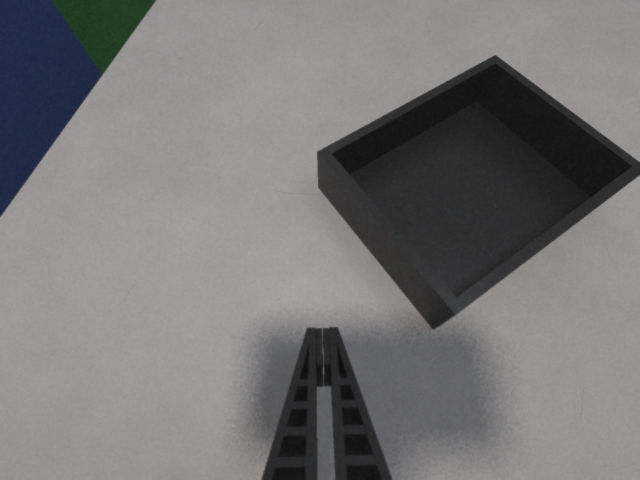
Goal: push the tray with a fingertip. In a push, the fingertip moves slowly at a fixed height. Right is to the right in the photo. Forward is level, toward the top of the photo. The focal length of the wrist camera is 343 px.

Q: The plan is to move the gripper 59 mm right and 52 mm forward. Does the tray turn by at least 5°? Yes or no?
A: Yes

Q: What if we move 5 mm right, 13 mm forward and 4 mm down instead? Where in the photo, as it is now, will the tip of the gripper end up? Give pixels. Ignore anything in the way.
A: (336, 300)
